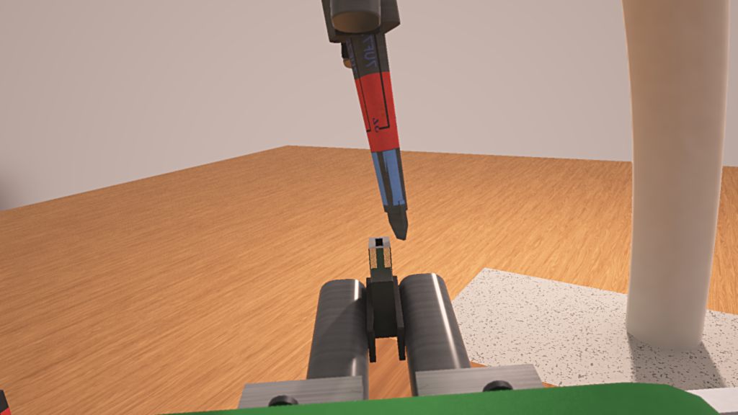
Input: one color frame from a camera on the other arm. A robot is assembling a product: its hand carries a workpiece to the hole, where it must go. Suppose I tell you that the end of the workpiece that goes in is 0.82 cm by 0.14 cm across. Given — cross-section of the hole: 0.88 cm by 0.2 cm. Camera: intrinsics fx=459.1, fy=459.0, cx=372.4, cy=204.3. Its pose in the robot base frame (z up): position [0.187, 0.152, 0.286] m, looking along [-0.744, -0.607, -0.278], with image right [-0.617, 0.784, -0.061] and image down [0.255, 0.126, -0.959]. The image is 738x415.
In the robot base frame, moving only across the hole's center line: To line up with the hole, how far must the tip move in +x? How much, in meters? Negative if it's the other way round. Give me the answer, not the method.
0.0039

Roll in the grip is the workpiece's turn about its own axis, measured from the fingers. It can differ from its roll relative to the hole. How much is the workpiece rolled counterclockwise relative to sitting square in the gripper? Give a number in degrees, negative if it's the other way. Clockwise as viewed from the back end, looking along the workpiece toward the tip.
25

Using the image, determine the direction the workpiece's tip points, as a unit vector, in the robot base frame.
[0.02, 0.17, -0.99]

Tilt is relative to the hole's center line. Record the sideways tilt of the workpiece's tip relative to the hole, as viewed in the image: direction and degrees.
Right, 6°

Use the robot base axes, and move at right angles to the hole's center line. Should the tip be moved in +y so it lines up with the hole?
no

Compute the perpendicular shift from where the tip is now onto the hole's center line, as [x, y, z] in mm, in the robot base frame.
[3.9, -4.4, 0.0]

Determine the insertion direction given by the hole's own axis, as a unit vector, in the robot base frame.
[0.09, 0.09, -0.99]

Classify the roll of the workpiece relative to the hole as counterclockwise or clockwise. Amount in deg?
counterclockwise, 25°

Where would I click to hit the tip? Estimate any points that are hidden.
(401, 239)

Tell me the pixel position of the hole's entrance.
(379, 242)

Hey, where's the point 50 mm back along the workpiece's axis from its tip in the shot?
(366, 44)

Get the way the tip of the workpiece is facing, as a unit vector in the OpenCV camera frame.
[0.18, 0.97, 0.16]

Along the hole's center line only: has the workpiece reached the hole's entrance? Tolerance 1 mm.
yes

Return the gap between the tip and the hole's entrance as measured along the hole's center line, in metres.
0.0003 m

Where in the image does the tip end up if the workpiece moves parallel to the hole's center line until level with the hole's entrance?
(401, 240)

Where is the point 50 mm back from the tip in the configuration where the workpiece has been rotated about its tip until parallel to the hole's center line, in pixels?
(388, 41)
